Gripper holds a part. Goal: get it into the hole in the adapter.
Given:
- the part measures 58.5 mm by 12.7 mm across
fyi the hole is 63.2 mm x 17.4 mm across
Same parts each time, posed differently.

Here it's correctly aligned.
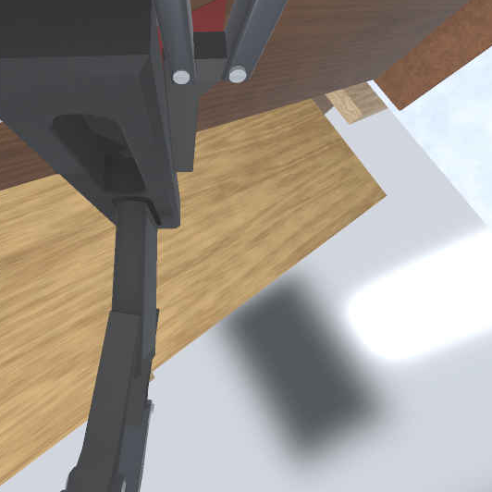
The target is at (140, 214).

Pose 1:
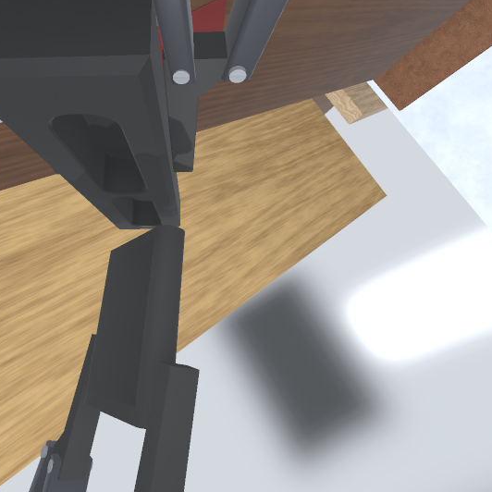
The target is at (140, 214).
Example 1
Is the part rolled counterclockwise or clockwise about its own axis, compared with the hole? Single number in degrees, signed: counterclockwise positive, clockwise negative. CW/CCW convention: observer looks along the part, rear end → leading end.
-35

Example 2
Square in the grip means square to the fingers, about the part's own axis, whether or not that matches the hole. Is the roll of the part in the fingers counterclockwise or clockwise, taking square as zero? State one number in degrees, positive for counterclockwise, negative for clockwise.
1
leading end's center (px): (143, 242)

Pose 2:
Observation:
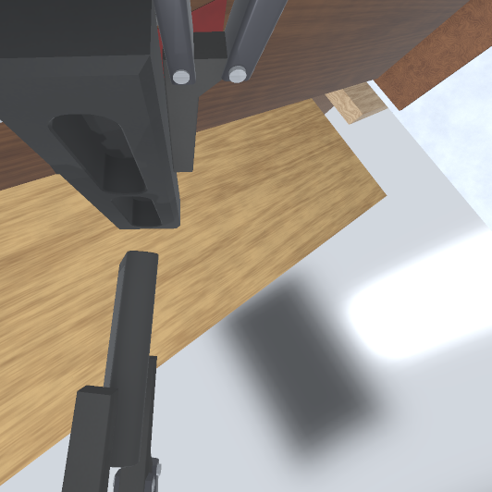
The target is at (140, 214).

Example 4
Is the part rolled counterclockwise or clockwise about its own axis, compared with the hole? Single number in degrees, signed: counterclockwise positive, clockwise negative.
-15

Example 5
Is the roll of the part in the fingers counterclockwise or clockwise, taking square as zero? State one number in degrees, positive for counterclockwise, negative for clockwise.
-21
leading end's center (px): (136, 260)

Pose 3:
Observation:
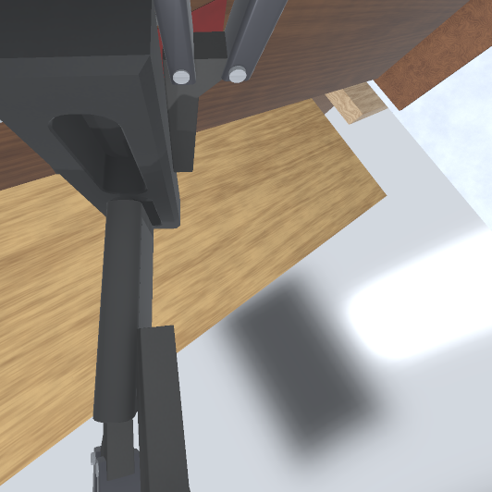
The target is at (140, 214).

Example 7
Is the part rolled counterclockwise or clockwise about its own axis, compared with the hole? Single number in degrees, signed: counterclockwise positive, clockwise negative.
-1

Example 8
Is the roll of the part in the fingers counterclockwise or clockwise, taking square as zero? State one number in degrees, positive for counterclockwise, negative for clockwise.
22
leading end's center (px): (134, 217)

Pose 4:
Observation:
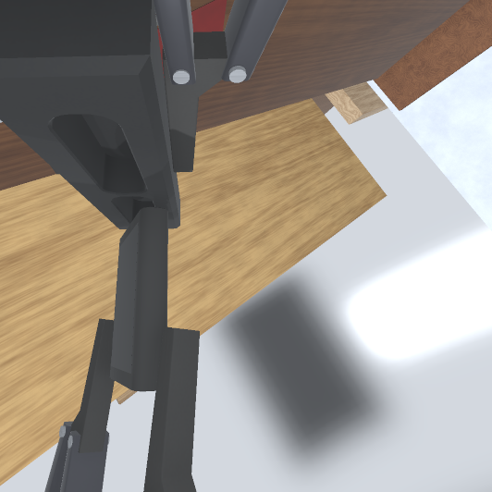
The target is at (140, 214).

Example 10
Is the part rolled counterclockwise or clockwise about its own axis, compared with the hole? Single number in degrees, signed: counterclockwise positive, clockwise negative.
-22

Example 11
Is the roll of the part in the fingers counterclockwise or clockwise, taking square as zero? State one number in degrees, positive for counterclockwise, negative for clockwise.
14
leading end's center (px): (141, 227)

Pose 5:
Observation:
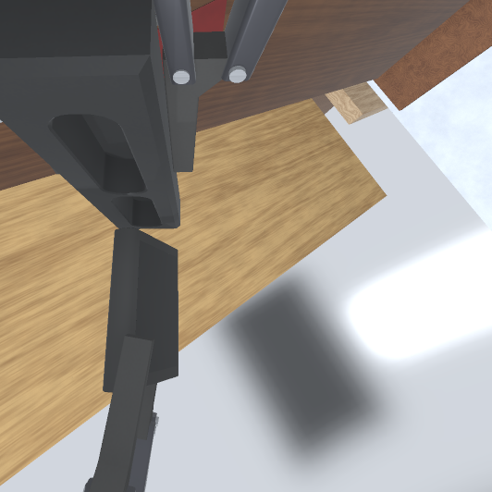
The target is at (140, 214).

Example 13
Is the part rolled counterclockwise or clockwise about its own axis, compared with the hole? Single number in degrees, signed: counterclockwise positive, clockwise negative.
20

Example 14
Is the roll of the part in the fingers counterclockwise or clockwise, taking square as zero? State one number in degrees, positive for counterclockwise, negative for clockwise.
20
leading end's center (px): (149, 241)
